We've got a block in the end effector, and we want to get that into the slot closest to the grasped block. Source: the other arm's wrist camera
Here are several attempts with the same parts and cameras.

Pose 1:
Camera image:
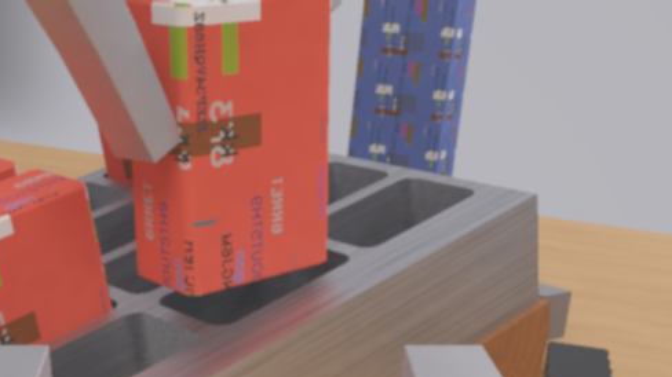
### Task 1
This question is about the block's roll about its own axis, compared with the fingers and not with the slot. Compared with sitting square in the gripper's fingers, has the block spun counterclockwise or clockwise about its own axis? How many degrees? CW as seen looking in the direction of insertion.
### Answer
8° clockwise

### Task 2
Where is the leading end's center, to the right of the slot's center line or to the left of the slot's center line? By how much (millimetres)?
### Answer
5.2 mm left

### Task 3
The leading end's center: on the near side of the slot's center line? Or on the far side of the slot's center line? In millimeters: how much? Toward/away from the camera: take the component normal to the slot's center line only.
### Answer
4.6 mm to the near side

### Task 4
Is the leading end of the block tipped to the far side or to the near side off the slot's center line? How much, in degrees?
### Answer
6° to the near side

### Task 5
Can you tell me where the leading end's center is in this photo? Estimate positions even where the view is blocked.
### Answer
[233, 267]

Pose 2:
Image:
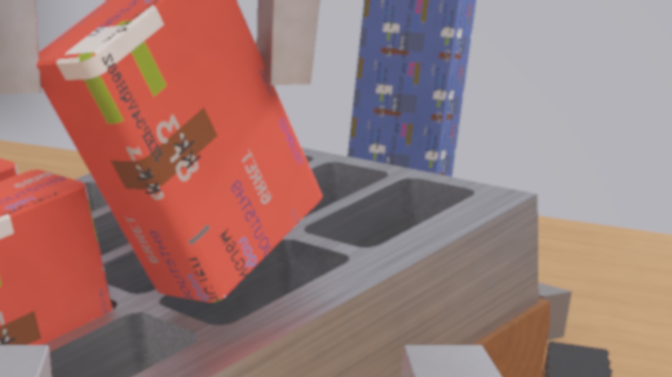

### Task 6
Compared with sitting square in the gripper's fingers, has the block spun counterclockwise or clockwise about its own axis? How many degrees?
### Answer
33° counterclockwise

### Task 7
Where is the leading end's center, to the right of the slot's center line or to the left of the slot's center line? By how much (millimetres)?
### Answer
2.4 mm left

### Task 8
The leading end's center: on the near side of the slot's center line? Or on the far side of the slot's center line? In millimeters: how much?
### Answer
1.8 mm to the near side

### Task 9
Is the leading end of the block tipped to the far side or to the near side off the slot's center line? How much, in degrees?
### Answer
6° to the far side

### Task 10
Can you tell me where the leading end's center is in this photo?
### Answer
[240, 244]
